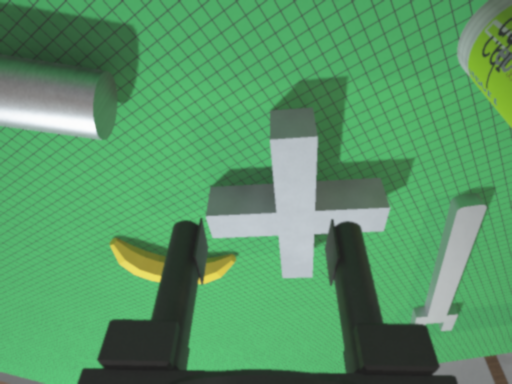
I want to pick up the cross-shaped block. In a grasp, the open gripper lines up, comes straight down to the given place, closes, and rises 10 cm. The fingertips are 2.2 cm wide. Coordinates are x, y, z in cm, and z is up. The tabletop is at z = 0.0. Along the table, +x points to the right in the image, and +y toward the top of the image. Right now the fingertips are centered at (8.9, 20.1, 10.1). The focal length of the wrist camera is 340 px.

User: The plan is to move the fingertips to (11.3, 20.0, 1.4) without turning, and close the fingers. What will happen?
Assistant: It's held firmly, and lifts cleanly.

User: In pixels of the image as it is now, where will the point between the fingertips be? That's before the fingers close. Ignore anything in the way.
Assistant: (305, 120)

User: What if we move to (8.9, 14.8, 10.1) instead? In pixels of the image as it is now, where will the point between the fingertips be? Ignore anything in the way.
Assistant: (264, 290)

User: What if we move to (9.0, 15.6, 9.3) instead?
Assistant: (267, 269)

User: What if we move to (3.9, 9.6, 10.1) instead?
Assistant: (189, 325)

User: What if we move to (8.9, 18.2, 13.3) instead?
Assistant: (265, 320)
